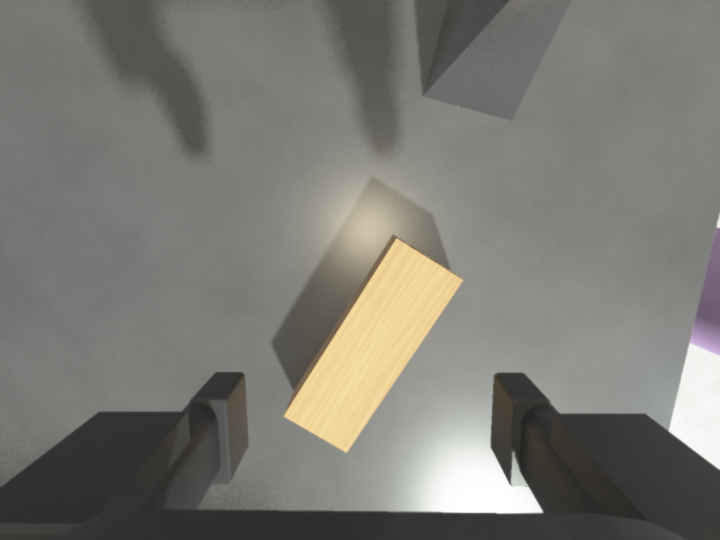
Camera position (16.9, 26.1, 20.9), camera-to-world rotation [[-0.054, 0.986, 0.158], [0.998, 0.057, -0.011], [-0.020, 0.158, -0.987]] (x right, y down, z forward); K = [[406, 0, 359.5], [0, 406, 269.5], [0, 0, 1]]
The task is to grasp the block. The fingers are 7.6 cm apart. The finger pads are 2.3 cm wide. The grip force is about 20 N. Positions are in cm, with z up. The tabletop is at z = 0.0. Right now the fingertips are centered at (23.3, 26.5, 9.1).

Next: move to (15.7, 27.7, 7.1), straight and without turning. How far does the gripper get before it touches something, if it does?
All the way

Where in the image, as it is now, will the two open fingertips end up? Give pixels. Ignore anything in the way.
(301, 169) and (532, 167)

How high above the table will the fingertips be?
7.1 cm

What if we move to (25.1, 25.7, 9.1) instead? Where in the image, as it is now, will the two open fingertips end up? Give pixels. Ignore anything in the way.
(220, 462) and (459, 463)

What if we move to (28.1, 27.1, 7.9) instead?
(273, 519) and (483, 521)
